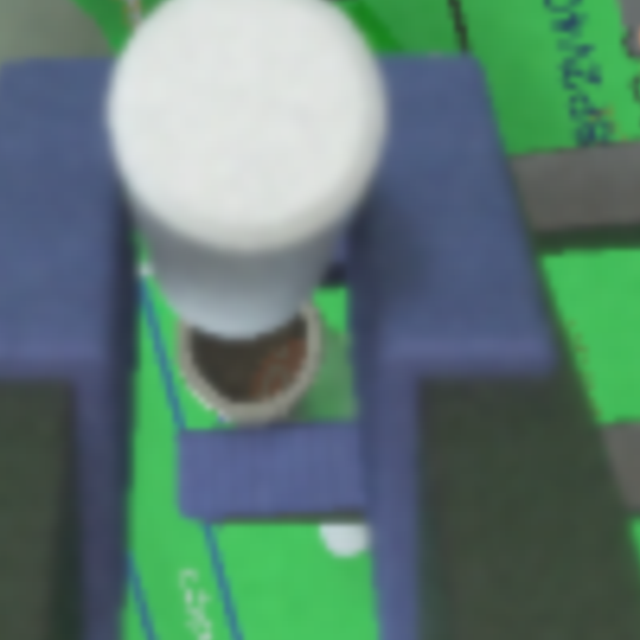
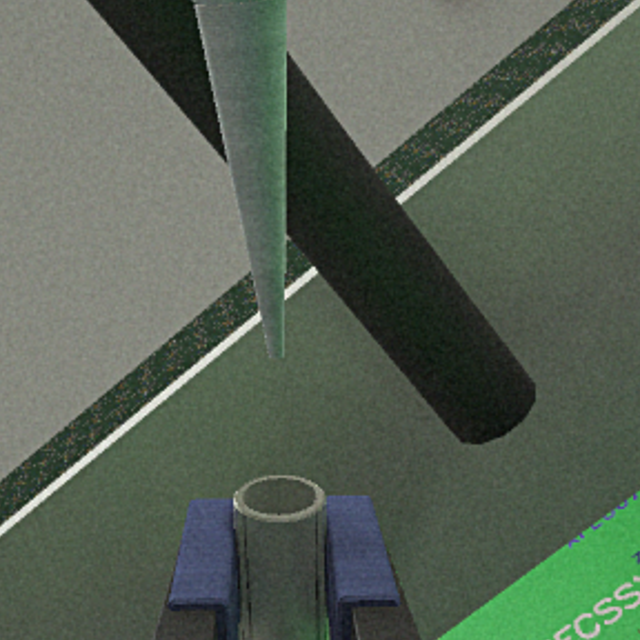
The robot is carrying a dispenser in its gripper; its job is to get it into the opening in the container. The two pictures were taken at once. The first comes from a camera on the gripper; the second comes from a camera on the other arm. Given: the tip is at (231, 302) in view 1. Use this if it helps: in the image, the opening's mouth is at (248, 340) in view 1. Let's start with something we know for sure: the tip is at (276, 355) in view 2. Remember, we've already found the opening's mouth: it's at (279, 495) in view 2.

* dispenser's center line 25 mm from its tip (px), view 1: (233, 275)
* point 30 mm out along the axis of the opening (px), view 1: (204, 298)
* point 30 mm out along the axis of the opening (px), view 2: (273, 316)
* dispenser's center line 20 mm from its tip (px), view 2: (263, 227)
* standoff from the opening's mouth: 24 mm
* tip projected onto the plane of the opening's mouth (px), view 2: (281, 500)
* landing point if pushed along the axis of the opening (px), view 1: (264, 335)
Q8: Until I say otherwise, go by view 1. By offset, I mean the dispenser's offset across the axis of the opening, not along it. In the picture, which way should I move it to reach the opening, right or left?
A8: left
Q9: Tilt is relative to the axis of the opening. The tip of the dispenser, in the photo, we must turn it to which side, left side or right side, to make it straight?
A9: right
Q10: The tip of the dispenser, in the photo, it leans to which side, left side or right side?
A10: left
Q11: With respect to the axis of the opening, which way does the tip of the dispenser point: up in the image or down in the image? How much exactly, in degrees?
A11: 3 deg up
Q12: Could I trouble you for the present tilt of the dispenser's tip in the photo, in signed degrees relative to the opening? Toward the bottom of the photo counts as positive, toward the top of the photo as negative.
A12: -3°
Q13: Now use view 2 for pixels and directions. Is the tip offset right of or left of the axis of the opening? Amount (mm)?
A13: 0 mm
